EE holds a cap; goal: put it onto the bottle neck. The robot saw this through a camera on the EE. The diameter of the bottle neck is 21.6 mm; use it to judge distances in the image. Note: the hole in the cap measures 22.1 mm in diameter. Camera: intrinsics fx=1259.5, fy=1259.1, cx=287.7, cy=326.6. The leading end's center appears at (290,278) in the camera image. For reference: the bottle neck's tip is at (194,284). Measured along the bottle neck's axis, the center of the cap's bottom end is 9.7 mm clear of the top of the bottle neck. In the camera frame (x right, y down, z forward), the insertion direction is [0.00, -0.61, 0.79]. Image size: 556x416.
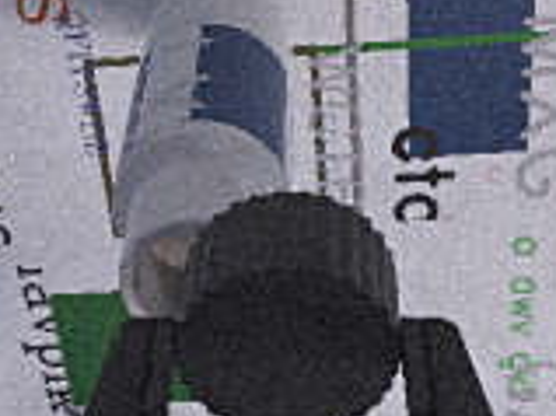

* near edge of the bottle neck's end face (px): (195,223)
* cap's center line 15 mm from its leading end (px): (287,352)
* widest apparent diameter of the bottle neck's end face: 146 px
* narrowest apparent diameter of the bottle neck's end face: 118 px
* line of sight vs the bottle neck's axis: 35.7 deg
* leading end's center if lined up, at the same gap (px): (189,326)
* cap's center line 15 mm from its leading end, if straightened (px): (290,349)
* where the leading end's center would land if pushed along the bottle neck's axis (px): (290,237)
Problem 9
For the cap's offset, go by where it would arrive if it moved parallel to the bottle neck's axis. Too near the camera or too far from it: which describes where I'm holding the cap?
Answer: Too near the camera.
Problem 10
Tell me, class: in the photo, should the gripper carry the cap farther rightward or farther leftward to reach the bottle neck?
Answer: It should carry it farther leftward.
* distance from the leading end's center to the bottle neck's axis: 0.0158 m
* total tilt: 2.7 deg
